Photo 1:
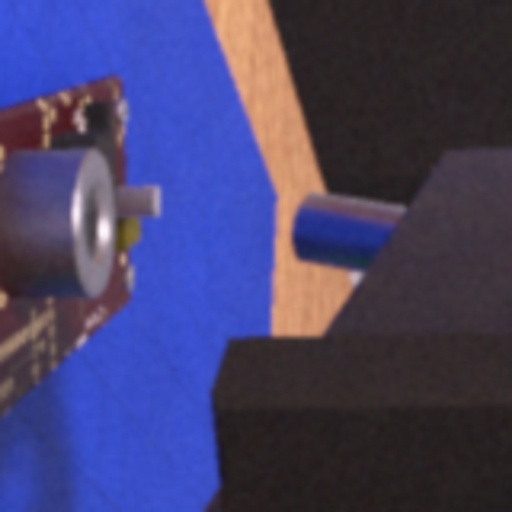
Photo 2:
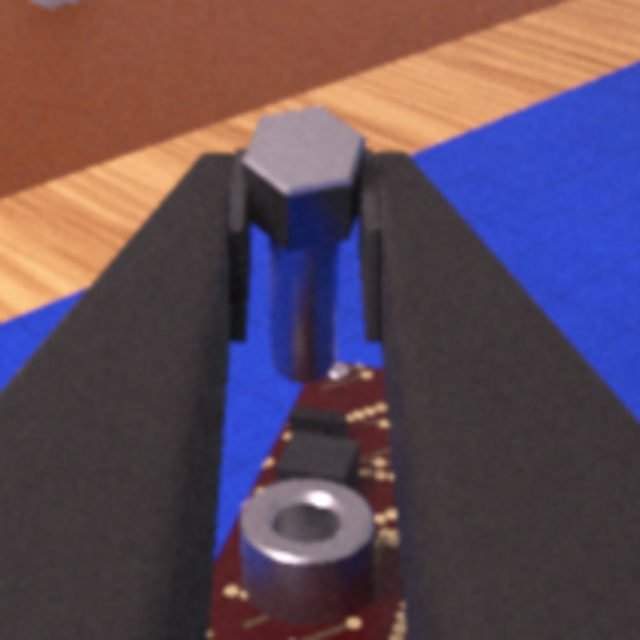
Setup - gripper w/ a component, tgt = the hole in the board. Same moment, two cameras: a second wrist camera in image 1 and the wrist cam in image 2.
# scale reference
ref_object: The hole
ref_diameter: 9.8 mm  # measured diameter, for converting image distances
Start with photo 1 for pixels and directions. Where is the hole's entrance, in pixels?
[97, 223]
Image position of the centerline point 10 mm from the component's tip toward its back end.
[380, 240]
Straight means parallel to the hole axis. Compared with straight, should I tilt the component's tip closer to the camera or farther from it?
Closer to the camera.
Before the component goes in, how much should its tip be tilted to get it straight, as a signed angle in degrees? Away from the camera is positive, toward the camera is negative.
-20.9°
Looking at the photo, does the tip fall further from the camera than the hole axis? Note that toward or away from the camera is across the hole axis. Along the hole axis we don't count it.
No
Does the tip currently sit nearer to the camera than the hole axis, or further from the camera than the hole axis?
Nearer
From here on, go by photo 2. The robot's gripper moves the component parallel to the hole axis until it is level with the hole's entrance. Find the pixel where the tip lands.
[305, 531]
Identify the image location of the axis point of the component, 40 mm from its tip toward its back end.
[304, 151]
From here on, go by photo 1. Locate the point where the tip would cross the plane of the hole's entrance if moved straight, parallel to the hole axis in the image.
[90, 232]
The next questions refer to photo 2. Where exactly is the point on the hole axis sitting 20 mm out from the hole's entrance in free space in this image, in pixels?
[305, 394]
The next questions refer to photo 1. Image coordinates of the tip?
[309, 227]
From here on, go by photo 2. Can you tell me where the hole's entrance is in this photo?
[307, 517]
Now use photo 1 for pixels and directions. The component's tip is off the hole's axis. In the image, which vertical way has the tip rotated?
Up
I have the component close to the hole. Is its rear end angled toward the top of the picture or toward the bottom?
Bottom
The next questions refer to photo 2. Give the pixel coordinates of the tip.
[303, 356]
